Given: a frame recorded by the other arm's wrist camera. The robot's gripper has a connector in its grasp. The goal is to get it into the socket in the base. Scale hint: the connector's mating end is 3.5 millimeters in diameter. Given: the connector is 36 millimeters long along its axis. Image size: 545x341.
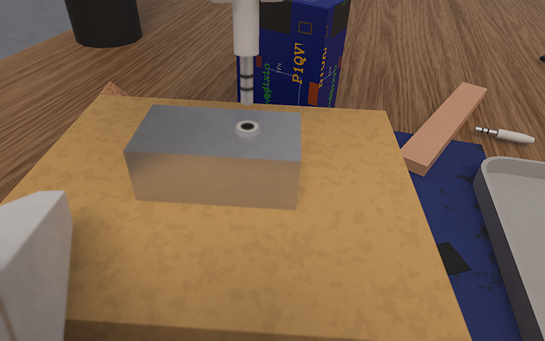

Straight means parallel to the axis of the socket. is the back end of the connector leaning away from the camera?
yes
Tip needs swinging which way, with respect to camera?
Away from the camera.
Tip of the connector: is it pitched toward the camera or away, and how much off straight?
Toward, 6°
